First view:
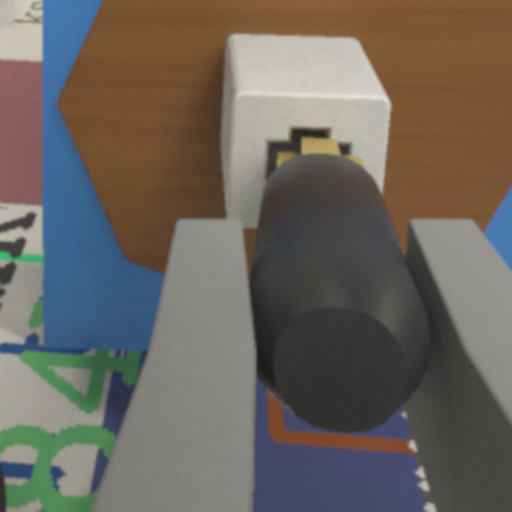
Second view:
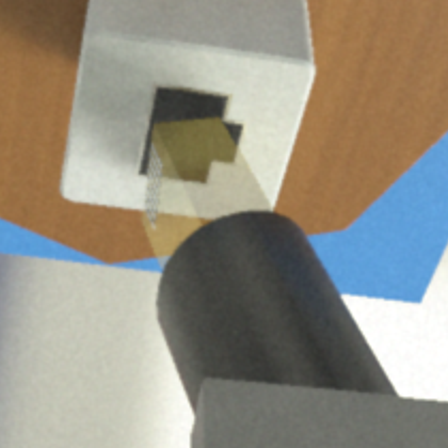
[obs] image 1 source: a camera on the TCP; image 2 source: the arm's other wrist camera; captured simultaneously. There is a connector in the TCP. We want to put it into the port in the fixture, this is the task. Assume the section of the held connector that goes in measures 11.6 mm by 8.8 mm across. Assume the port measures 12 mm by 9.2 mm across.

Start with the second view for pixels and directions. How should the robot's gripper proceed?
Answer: Tilt the connector's rear end 18.6 deg to the left and 6.1 deg away from the viewer, pivoting on its tip. Shift the connector 1.1 mm toward the viewer. Then push it straight in.

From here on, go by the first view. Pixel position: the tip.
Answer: (318, 177)

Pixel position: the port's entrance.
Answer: (307, 164)

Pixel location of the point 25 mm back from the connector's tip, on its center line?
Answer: (324, 234)

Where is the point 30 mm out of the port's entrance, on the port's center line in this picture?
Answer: (347, 312)

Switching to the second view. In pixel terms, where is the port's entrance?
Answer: (182, 136)

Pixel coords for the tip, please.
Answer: (179, 168)

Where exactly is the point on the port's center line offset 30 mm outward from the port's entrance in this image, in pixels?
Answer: (172, 411)

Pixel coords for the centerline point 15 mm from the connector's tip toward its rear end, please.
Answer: (231, 276)

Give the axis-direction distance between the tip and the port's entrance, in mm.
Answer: 3.3

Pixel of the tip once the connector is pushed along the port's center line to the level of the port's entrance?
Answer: (180, 144)

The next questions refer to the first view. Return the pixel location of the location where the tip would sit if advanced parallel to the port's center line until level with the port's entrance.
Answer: (315, 164)
